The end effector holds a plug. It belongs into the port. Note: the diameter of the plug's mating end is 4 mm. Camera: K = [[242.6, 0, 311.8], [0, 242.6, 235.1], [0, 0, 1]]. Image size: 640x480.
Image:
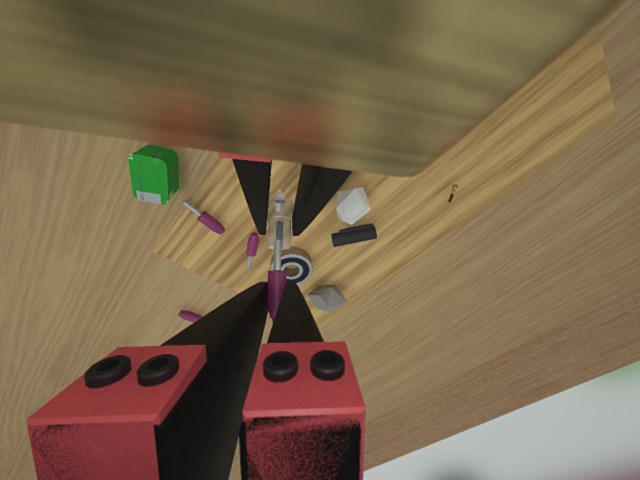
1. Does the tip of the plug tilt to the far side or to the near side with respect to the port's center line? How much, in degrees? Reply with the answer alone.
0 degrees
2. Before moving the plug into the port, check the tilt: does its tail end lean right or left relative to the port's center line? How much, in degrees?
0 degrees
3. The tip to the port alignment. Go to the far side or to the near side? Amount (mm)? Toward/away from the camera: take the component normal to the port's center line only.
Unclear from this view: probably between 23 mm to the far side and 38 mm to the far side. A closer look or another angle would help.
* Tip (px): (277, 239)
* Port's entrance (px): (279, 247)
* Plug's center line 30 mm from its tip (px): (276, 293)
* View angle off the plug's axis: 77 degrees
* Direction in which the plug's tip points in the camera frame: [-0.02, -0.97, 0.24]
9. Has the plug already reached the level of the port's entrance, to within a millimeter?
Yes
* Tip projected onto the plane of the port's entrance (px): (277, 239)
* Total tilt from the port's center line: 0 degrees
